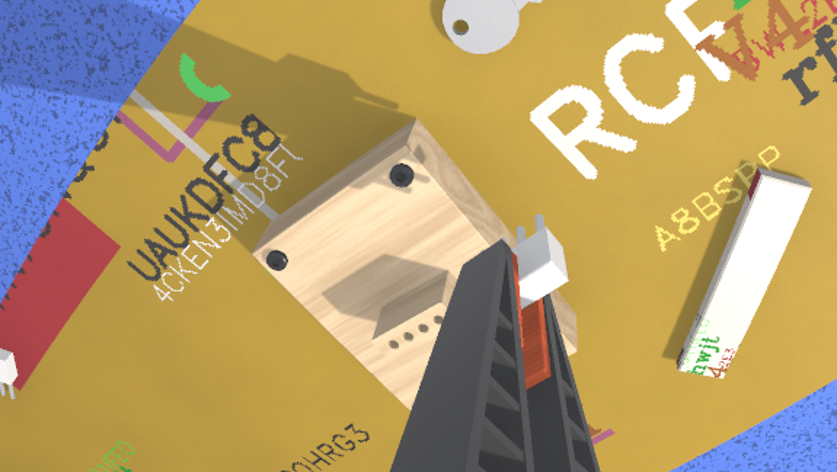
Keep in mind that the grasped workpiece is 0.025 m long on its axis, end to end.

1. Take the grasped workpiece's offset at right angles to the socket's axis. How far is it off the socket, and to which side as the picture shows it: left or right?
18.5 mm to the right
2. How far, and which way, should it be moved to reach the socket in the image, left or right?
18.5 mm left
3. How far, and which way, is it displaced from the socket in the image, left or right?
18.5 mm right
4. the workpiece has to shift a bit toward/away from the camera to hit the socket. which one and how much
away, 35.9 mm
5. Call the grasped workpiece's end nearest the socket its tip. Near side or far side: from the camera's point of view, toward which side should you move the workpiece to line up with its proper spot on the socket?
Far side
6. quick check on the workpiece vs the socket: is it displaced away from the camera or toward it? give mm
toward the camera, 35.9 mm
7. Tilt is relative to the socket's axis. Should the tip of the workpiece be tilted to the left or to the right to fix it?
The tip should be tilted to the right.
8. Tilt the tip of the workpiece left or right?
Right
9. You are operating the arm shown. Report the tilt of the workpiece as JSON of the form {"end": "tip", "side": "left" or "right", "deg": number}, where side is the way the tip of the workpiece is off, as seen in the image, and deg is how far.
{"end": "tip", "side": "left", "deg": 4}
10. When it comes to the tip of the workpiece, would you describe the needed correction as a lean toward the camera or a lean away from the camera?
Toward
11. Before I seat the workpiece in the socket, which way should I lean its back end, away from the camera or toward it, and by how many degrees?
Away from the camera, by 3 degrees.
